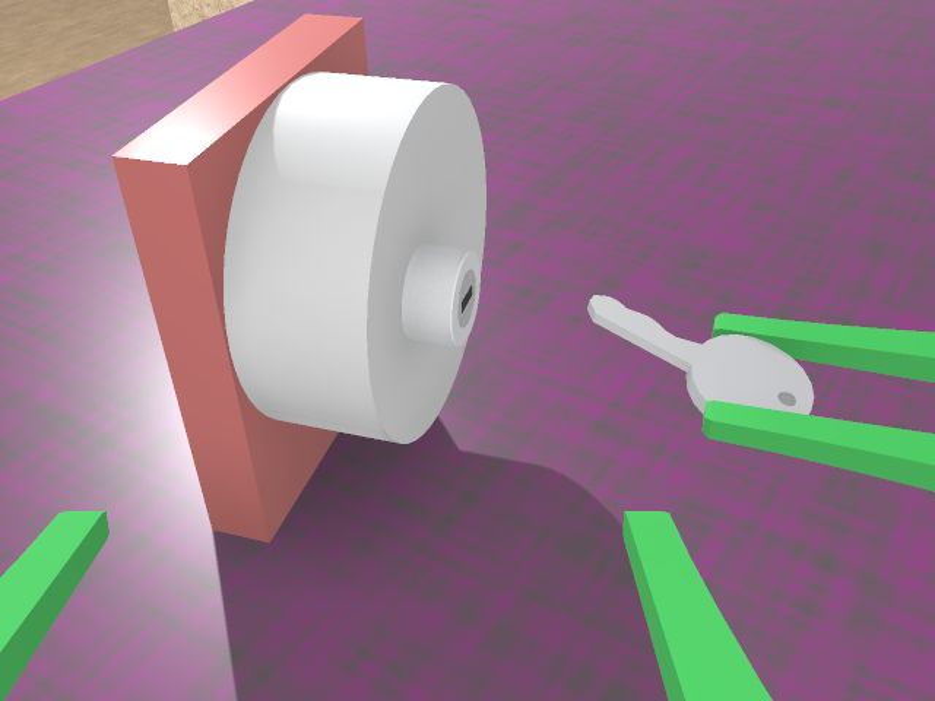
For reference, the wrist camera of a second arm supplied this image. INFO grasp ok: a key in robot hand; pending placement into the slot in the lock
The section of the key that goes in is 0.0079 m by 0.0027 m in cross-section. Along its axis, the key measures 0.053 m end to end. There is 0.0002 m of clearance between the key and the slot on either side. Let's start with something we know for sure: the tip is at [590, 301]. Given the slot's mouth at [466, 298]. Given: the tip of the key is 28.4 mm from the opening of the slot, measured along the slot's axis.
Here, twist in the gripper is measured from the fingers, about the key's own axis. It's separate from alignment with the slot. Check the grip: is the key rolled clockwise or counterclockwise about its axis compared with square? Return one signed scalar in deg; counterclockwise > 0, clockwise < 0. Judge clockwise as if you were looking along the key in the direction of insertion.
8

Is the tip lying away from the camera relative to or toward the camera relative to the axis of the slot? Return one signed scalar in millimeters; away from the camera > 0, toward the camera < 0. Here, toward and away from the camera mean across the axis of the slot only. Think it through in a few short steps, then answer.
Tip at [590, 301], slot at [466, 298]
Gap along the axis ≈ 28.4 mm
Pushed straight in, it lands at [471, 284]
Its miss has a component of 2.8 px away from the camera
Scale that way ≈ 1.12 px/mm
Offset = 2.8 / 1.12 = 2.5 mm
Final answer: 2.5

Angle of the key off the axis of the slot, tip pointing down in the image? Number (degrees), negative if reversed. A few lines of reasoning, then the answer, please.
Tip at [590, 301]
50 mm back along its center line: [793, 409]
If it were straight, that would be at [819, 334]
The difference has a component of 77.5 px down in the image
At about 4.65 px/mm, that's 77.5 / 4.65 = 16.7 mm
Its back end leans asin(16.7 / 50) = 20° that way, so its tip points up in the image
Final answer: -20

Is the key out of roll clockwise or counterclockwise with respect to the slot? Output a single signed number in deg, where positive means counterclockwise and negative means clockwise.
6
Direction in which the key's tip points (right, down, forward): [-0.84, -0.48, 0.26]
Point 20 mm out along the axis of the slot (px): [550, 311]
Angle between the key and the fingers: 20°
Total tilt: 20°
